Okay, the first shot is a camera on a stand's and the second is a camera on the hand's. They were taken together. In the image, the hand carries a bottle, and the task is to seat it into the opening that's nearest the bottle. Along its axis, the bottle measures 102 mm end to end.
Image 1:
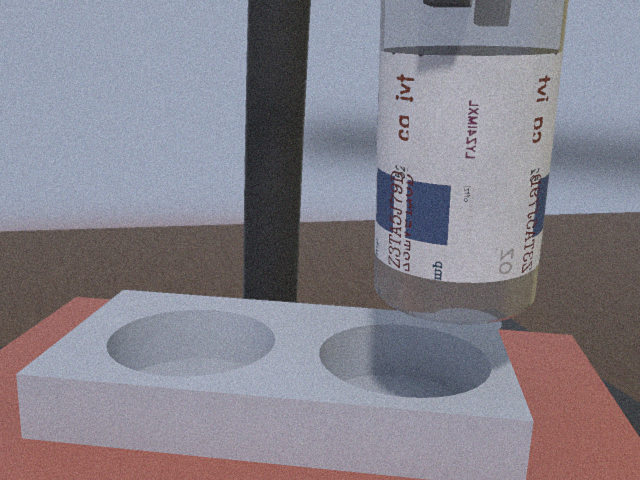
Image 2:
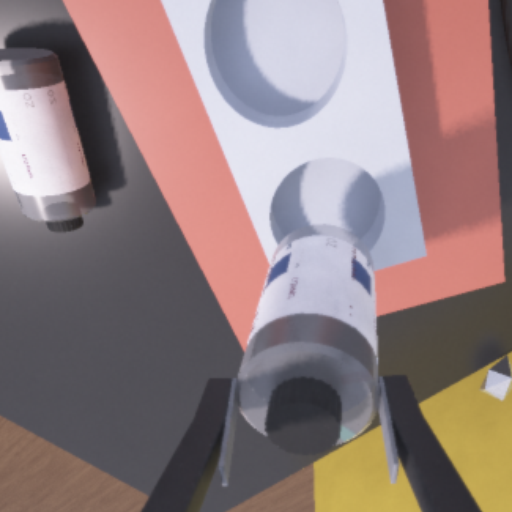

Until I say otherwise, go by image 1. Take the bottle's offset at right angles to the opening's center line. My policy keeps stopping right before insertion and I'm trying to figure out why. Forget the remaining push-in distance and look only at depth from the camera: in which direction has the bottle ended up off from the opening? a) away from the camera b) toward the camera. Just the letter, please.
b
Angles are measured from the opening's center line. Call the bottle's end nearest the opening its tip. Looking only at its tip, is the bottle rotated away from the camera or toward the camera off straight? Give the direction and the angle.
Away from the camera, 5°
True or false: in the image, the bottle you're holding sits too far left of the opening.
False
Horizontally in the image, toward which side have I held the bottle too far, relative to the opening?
The right.
